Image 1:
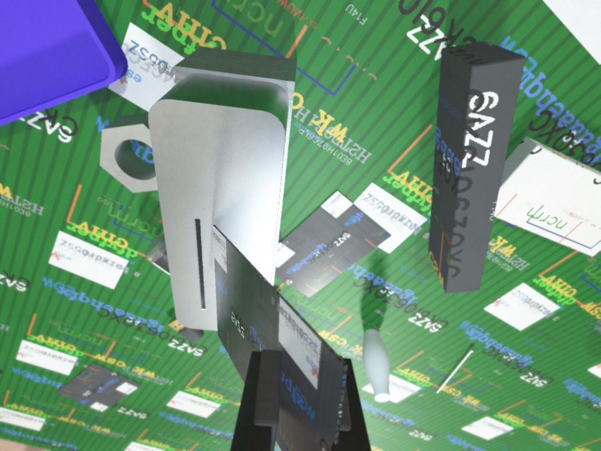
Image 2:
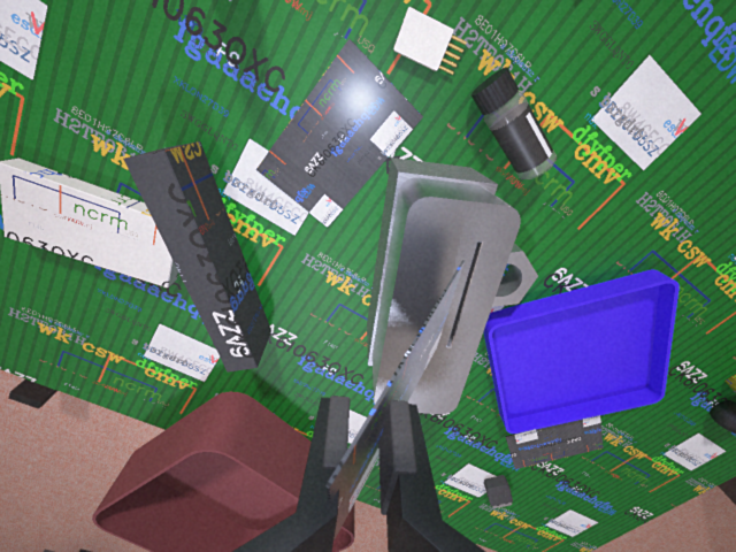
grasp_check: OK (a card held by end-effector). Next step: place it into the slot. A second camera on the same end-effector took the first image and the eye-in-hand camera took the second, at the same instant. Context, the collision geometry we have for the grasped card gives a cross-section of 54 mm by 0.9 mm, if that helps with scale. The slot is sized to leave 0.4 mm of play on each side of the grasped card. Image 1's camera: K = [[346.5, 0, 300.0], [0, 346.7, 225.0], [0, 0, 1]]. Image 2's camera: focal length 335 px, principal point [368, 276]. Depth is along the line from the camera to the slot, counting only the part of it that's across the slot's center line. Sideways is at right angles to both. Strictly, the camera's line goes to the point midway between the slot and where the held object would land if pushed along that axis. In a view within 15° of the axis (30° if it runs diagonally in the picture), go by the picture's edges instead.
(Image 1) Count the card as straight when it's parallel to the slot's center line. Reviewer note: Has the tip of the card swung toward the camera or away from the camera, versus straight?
The tip has swung 24° away from the camera.
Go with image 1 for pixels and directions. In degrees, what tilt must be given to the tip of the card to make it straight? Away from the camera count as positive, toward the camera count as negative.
-24°
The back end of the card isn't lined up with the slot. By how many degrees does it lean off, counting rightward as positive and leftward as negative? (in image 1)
+25°
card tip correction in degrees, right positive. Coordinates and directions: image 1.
25
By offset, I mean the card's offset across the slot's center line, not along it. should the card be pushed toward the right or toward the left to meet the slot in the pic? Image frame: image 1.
toward the left
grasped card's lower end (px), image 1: [216, 283]
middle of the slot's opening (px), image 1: [200, 269]
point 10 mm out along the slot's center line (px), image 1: [194, 285]
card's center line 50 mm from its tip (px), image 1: [267, 358]
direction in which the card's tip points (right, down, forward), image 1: [-0.51, -0.34, 0.79]
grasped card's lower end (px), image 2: [448, 308]
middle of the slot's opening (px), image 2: [463, 299]
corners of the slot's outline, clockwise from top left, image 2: [477, 243], [481, 243], [451, 346], [447, 346]
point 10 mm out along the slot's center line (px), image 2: [469, 311]
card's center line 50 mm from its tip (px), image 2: [394, 405]
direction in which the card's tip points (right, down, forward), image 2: [0.51, -0.57, 0.65]
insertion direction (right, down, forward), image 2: [-0.02, -0.47, 0.88]
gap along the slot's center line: 0.83 cm
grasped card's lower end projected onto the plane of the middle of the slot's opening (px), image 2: [444, 298]
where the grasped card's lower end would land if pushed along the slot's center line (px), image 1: [220, 270]
